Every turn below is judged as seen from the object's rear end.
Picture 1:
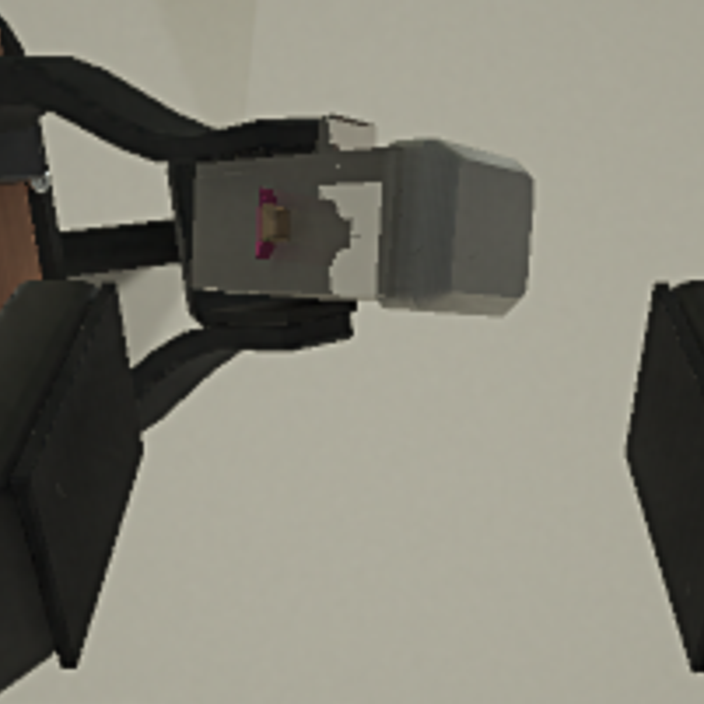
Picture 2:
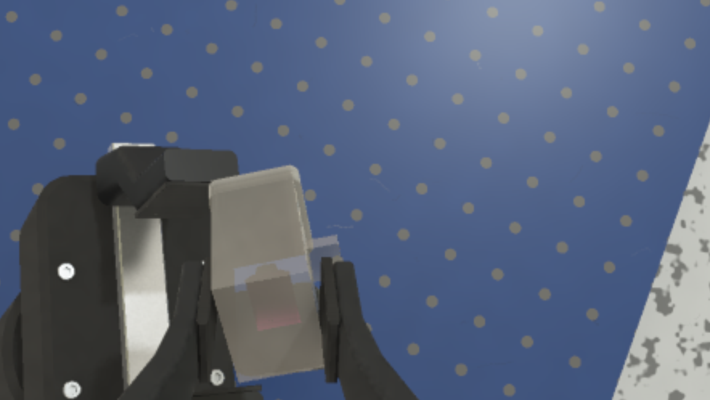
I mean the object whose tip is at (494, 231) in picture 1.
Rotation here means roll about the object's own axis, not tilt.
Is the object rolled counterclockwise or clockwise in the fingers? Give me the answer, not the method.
counterclockwise
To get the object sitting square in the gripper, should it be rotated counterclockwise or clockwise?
clockwise
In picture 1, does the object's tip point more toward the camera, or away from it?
toward
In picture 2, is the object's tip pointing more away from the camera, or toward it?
away
